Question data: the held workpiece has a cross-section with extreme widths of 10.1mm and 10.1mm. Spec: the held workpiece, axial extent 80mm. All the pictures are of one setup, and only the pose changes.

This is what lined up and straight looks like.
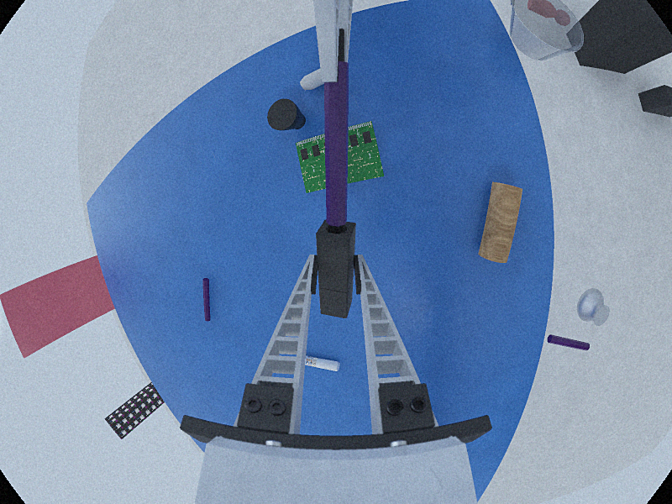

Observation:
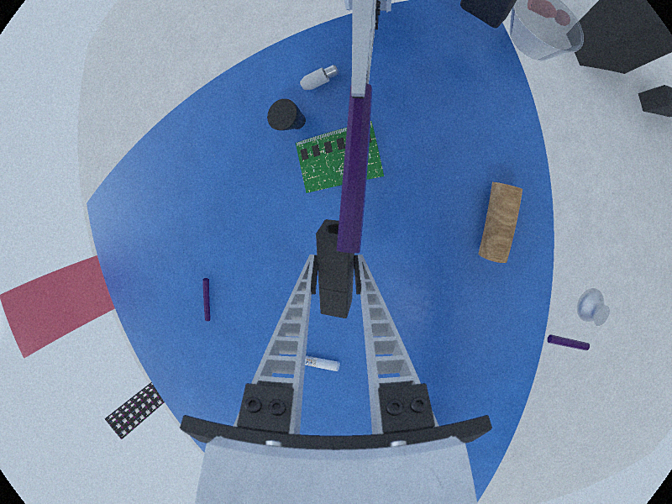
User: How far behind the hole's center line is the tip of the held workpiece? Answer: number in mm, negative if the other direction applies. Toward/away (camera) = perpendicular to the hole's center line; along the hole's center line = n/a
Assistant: -25.8
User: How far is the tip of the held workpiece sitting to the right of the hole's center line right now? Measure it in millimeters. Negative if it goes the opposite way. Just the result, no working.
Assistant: 6.0
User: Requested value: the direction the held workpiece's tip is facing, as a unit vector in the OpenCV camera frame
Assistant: [-0.08, 0.99, 0.12]
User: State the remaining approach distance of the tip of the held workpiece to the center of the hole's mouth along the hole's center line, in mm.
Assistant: 2.6 mm

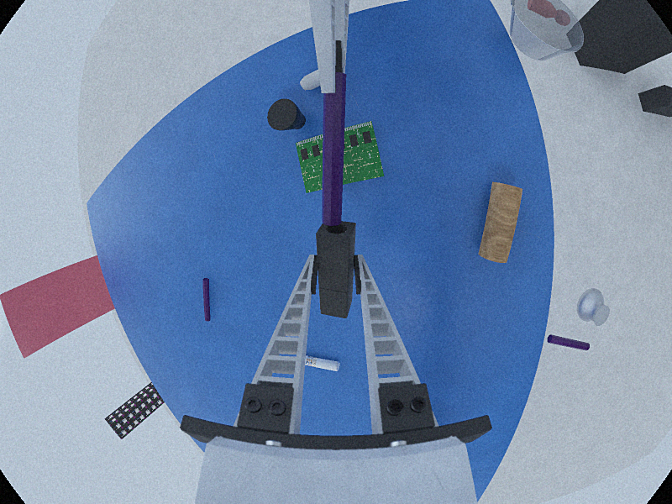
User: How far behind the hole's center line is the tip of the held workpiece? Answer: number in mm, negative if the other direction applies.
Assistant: 6.1
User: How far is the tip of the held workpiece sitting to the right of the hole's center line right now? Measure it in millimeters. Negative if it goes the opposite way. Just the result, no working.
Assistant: -2.7
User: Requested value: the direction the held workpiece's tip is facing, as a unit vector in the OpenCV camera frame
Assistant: [-0.03, 0.87, 0.49]
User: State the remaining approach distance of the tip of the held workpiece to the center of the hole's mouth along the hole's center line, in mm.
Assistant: 0.6 mm
